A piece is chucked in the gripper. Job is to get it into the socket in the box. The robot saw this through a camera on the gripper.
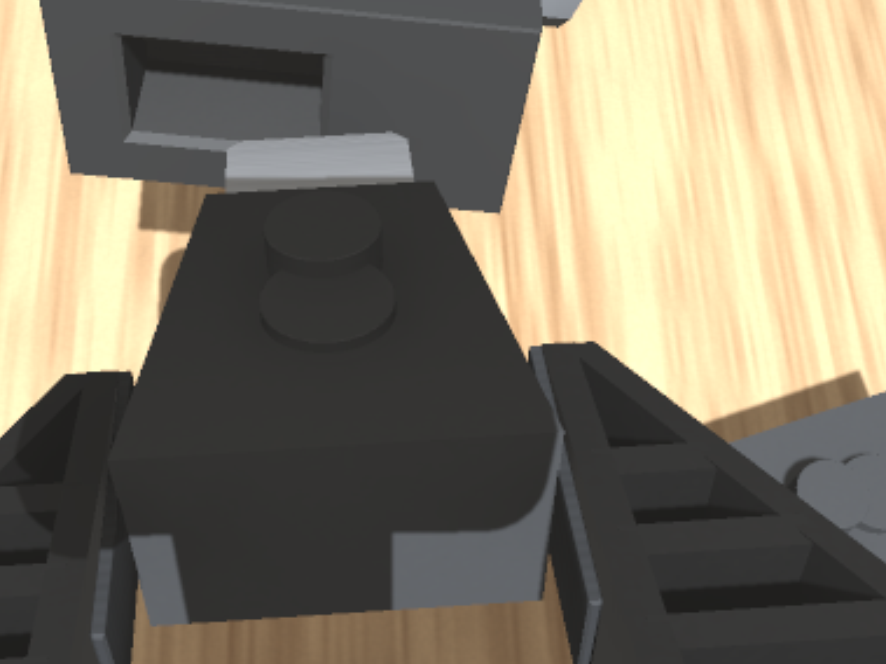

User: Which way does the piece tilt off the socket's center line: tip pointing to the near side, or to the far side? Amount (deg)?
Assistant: 12 degrees to the far side
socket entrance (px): [223, 100]
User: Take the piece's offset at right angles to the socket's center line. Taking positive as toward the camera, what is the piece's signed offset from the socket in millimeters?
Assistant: -3.0 mm
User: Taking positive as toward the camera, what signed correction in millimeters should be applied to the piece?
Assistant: +3.0 mm
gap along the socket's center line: 4.2 mm
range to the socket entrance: 12.0 cm
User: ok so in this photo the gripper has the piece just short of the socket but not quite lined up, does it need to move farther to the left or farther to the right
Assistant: farther to the left
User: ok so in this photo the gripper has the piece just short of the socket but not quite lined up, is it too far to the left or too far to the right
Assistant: too far to the right
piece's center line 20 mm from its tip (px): [327, 307]
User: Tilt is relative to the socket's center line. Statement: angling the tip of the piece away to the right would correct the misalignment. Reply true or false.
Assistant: true
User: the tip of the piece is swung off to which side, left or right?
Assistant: left
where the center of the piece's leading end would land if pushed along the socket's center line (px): [322, 142]
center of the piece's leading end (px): [319, 173]
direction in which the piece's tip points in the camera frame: [-0.06, -0.73, 0.68]
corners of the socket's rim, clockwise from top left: [119, 41], [323, 61], [318, 154], [130, 136]
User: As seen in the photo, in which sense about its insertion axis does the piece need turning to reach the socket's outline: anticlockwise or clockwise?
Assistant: clockwise
